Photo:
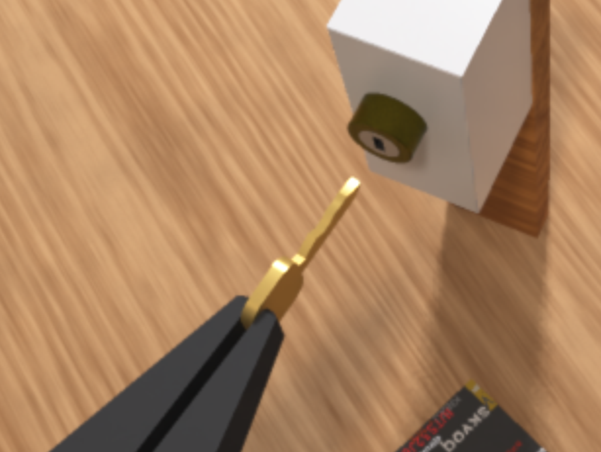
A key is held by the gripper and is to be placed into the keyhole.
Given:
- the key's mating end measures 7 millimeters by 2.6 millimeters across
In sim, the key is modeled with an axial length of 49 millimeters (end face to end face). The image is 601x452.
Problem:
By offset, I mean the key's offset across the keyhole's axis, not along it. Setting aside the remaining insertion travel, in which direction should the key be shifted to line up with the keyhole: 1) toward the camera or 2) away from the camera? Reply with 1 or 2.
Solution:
2

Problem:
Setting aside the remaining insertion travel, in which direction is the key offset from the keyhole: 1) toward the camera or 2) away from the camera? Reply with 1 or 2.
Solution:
1

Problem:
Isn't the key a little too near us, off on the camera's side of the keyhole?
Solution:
Yes

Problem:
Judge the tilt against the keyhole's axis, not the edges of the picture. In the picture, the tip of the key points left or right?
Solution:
right
